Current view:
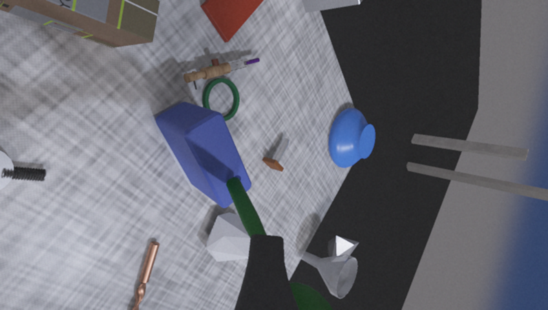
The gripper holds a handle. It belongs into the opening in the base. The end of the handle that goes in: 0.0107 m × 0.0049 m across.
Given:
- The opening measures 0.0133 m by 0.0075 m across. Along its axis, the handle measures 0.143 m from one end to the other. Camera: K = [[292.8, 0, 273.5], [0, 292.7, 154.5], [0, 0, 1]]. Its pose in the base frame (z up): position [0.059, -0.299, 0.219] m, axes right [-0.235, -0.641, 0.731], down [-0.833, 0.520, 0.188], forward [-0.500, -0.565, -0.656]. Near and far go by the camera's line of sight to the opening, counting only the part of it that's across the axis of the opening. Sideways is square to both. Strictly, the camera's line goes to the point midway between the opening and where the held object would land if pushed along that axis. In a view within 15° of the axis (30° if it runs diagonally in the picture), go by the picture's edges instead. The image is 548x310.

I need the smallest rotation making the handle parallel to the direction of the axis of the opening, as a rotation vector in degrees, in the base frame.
[20, -1, 0]
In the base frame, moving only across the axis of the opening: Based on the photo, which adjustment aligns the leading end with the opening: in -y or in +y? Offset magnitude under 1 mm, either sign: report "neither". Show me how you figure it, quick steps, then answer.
Move down in the image ≈ 0.6 mm, along [-0.51, 0.85, -0.12]
Move away from the camera ≈ 4.1 mm, along [-0.86, -0.51, 0.06]
y: 0.6 × 0.85 + 4.1 × -0.51 = -1.6 mm
Final answer: -y
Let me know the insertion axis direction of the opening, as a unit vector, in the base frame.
[0.01, -0.13, -0.99]
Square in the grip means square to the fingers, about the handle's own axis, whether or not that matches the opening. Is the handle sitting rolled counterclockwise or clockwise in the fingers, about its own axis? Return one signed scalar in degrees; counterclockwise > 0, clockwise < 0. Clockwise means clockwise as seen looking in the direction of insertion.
26
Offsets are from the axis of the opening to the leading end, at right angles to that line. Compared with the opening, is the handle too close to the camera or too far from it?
Too close
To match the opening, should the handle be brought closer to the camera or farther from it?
Farther
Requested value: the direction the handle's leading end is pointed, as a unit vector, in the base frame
[-0.01, -0.46, -0.89]
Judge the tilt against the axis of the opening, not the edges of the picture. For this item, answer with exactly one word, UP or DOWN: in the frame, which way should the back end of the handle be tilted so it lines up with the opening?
UP
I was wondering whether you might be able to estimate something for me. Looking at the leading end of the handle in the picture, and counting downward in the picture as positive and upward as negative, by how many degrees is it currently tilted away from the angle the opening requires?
-17°
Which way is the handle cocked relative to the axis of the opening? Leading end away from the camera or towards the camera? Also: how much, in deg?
Away, 12°
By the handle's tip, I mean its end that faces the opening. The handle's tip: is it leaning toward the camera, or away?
away
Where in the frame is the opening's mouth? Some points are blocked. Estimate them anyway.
[234, 182]
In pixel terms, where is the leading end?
[231, 179]
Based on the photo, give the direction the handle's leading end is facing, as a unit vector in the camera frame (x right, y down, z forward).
[-0.35, -0.40, 0.85]
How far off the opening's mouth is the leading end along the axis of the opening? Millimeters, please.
1.3 mm
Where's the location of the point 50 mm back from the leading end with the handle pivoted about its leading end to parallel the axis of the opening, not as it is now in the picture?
[275, 205]
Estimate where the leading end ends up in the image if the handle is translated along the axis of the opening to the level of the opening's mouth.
[230, 179]
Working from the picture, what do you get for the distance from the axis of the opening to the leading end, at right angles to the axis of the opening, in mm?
4.1 mm
